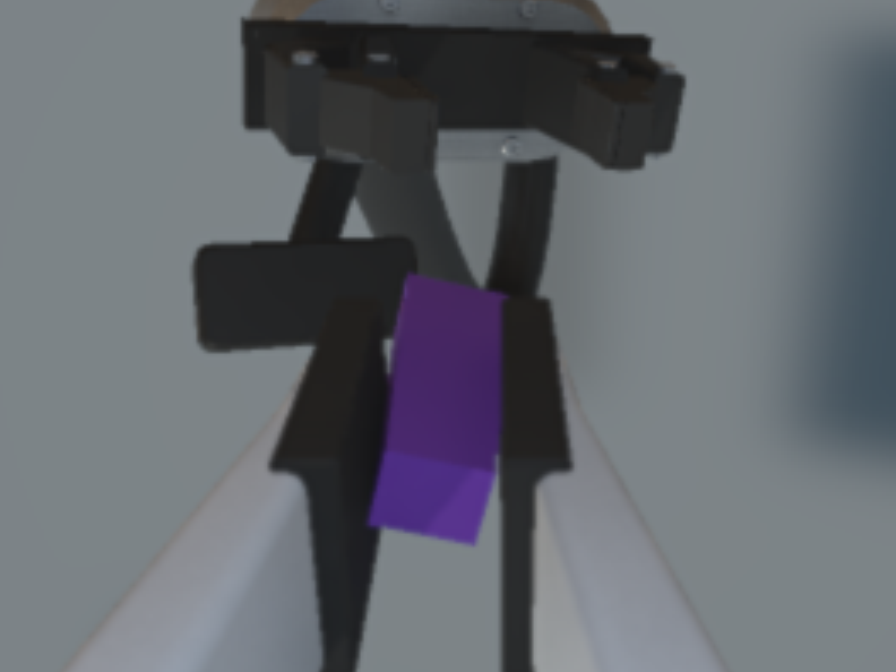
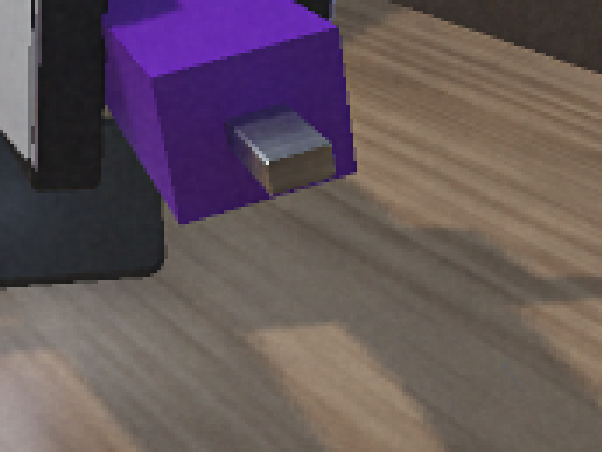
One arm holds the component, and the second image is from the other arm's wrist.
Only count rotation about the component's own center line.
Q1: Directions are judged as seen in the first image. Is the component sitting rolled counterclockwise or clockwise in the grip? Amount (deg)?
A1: Clockwise, 14°
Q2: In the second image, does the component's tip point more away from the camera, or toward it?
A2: Toward
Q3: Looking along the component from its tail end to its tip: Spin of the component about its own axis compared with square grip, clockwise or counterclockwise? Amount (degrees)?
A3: Clockwise, 14°
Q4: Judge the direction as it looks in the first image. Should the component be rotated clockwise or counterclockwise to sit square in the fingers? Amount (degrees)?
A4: Counterclockwise, 14°
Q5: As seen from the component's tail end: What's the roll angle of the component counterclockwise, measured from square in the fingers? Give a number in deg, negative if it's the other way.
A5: -14
